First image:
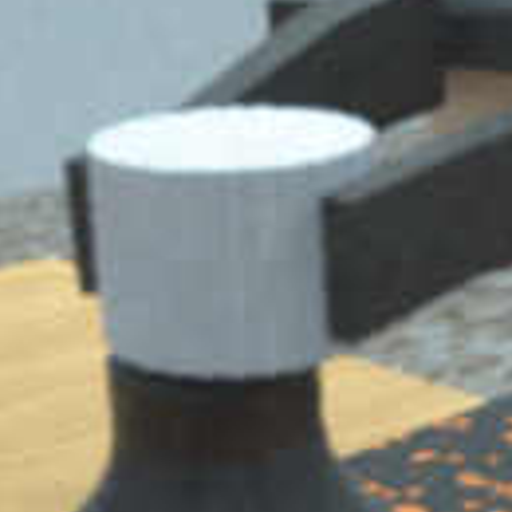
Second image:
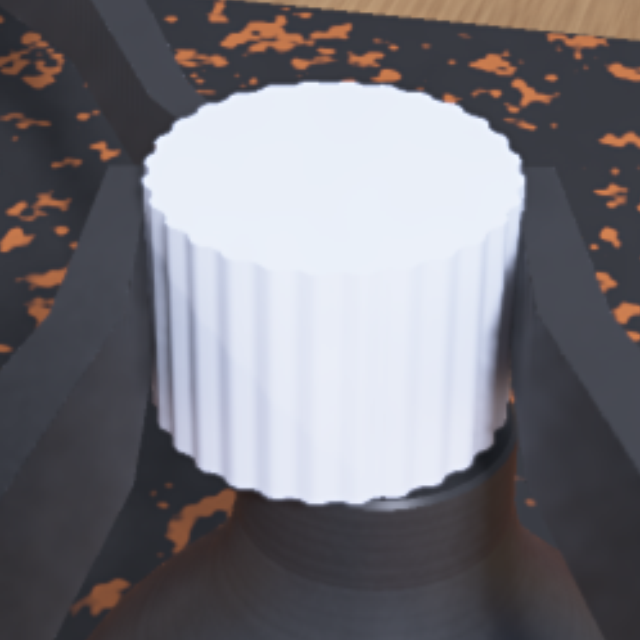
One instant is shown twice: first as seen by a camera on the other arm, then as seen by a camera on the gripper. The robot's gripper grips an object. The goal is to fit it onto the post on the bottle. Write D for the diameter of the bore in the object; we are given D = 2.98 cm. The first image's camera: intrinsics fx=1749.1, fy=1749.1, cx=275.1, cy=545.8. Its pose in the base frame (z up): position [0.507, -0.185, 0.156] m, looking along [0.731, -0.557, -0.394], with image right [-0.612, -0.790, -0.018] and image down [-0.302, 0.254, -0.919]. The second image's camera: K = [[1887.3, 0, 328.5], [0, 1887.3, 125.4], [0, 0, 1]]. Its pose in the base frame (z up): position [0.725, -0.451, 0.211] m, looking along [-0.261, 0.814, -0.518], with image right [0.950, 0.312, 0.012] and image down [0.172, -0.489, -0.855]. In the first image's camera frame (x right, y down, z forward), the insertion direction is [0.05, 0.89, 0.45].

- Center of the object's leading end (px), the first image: [239, 330]
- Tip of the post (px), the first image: [212, 350]
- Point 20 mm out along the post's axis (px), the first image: [202, 199]
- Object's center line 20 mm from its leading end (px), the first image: [231, 174]
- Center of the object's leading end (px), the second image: [331, 386]
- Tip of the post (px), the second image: [375, 415]
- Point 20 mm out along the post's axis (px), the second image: [378, 240]
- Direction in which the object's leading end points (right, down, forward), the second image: [-0.01, 0.87, 0.49]
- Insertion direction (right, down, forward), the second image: [0.00, 0.89, 0.46]
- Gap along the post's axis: 3.4 mm
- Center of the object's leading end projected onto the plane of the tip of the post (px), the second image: [331, 415]
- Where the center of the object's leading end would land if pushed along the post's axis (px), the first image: [240, 355]
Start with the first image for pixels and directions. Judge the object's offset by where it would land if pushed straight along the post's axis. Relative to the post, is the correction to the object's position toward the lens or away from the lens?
Away from the lens
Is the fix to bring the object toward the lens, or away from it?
Away from the lens, 2.6 mm.
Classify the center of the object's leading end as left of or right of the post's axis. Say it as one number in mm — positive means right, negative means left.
3.6
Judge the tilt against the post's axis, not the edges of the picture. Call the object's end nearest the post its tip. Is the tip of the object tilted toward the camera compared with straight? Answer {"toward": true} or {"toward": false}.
{"toward": true}
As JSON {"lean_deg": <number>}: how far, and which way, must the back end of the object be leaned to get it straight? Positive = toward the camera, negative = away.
{"lean_deg": 2.0}
